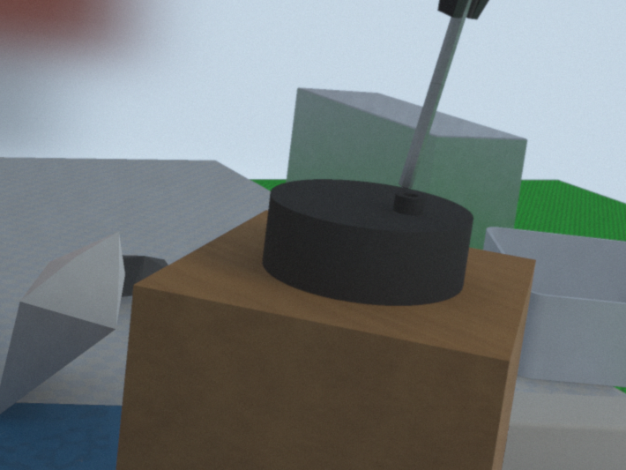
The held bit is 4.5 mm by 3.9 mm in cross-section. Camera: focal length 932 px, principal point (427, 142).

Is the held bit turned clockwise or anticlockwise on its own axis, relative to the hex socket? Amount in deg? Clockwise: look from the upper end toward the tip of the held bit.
Unclear from this view: somewhere between 33° clockwise and 0°. A closer look or another angle would help.
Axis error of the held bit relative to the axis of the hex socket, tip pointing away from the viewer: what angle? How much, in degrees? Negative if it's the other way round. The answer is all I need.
5
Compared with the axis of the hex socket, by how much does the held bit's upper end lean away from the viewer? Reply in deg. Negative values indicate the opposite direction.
-5
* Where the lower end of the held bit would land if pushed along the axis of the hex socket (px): (404, 193)
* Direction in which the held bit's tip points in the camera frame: [-0.29, 0.93, 0.23]
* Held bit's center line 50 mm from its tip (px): (452, 36)
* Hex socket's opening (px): (410, 195)
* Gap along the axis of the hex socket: 2 mm
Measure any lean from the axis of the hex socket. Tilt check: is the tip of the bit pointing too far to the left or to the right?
left
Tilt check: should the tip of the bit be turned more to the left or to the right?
right
